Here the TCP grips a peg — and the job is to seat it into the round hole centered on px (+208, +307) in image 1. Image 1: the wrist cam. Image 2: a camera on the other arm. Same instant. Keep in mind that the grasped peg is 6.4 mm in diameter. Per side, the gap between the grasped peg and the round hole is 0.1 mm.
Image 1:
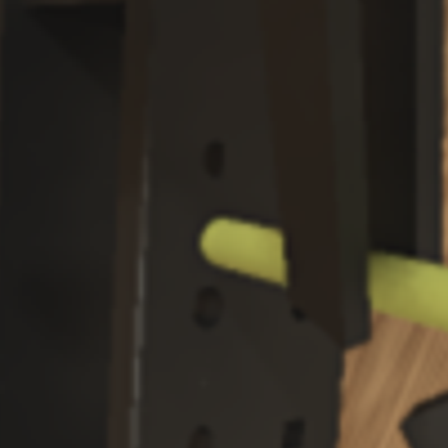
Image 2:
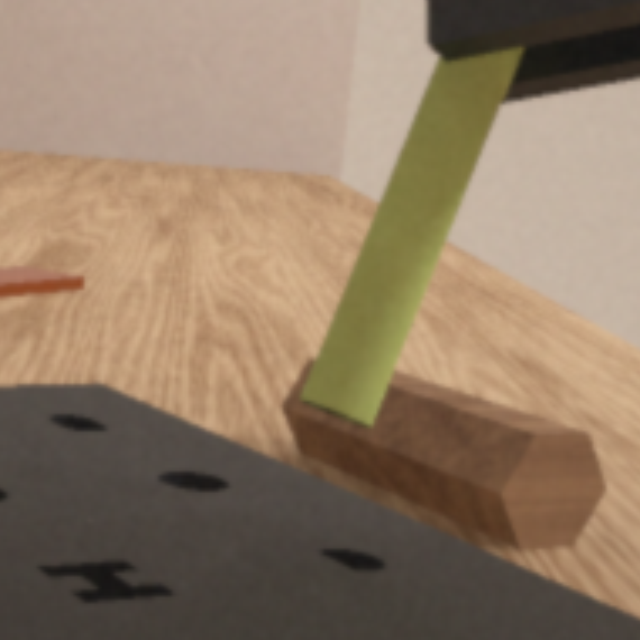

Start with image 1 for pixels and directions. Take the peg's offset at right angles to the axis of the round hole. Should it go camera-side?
No.
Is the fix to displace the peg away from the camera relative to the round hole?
Yes
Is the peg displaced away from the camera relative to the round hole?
No
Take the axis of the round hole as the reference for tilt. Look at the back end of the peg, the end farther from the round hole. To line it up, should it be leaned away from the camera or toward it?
Away
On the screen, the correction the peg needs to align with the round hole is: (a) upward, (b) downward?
(b) downward
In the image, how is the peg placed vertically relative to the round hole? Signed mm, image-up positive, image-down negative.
+9.8 mm
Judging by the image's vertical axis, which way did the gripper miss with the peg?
Up
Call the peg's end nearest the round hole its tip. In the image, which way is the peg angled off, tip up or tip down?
Tip up
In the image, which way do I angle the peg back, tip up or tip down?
Tip down
